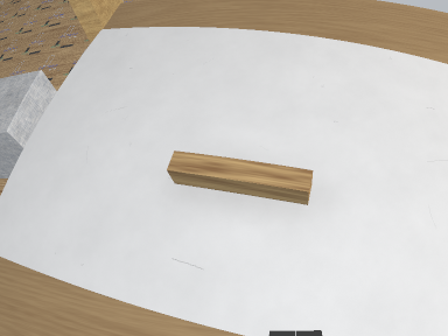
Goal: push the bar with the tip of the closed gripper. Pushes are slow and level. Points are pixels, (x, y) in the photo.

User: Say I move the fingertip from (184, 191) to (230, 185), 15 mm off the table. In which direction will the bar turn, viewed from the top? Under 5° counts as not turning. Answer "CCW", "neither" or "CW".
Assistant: neither
